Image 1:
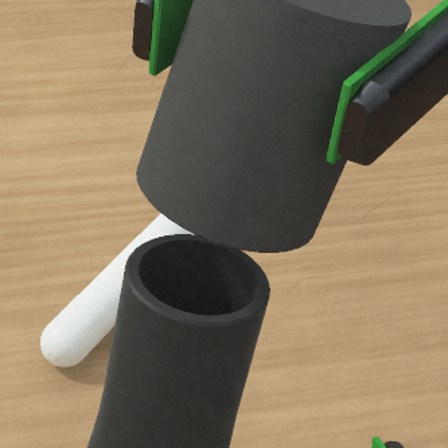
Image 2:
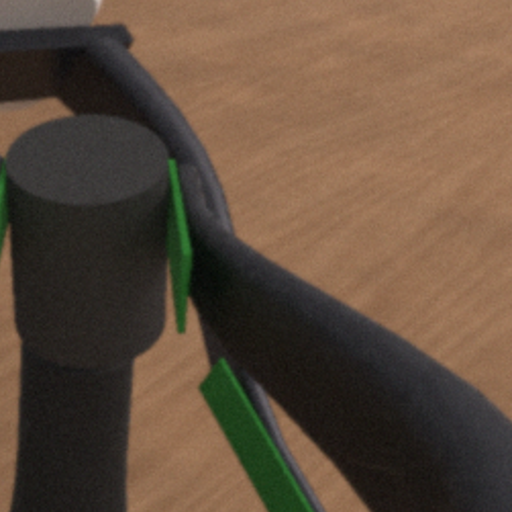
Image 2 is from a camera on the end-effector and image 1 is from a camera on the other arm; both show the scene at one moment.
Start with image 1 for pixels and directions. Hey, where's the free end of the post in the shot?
(198, 276)
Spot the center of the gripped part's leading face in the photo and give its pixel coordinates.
(225, 200)
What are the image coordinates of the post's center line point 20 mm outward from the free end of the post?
(233, 120)
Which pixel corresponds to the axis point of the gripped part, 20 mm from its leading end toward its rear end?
(290, 34)
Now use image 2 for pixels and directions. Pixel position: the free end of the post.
(78, 341)
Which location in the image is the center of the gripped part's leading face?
(90, 317)
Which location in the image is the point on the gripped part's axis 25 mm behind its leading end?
(87, 164)
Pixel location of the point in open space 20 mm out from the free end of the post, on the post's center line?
(85, 214)
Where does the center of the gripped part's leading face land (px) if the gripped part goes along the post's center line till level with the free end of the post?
(87, 362)
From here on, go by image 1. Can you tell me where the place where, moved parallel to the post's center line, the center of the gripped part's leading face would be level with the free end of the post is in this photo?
(213, 251)
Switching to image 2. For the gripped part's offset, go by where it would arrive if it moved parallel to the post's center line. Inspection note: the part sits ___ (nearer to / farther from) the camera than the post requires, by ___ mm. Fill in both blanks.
Nearer to, 5 mm
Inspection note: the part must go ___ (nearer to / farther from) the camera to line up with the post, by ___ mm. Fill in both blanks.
Farther from, 5 mm
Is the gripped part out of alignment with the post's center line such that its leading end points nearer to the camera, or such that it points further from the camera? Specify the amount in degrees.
Further, 9.2°
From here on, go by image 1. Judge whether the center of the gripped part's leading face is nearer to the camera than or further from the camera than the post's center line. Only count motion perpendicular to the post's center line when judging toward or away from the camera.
Further
